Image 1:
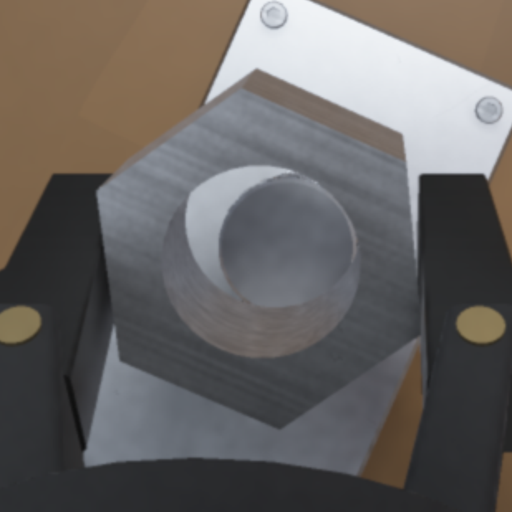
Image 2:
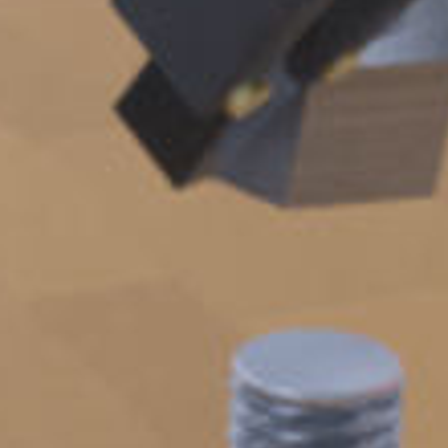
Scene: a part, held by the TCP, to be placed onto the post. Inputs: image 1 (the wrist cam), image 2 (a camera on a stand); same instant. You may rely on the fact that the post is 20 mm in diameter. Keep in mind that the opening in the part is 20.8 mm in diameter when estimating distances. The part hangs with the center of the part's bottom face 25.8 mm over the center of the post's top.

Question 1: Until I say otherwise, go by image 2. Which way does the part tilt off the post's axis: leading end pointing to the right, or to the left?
left
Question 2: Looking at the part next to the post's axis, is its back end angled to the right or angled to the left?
right
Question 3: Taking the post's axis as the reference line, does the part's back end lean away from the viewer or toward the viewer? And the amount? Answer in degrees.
toward, 6 degrees
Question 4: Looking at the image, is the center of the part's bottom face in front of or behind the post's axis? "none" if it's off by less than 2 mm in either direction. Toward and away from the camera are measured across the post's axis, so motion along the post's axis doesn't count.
behind
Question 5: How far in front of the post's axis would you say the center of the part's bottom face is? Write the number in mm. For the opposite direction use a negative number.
-3
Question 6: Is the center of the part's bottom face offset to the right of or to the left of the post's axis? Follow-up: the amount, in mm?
left, 4 mm
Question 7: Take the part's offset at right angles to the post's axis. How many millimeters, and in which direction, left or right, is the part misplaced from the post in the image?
4 mm, left
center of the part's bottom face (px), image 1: (273, 222)
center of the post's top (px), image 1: (287, 247)
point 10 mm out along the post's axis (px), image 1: (282, 254)
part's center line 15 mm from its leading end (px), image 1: (262, 257)
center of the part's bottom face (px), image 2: (288, 138)
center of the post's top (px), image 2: (317, 360)
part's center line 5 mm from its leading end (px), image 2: (296, 99)
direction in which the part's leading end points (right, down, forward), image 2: [-0.08, 0.88, 0.46]
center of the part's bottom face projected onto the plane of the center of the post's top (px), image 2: (281, 347)
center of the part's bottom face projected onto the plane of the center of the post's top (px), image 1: (288, 209)
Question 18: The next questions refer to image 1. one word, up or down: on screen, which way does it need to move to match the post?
down
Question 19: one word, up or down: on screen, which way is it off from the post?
up
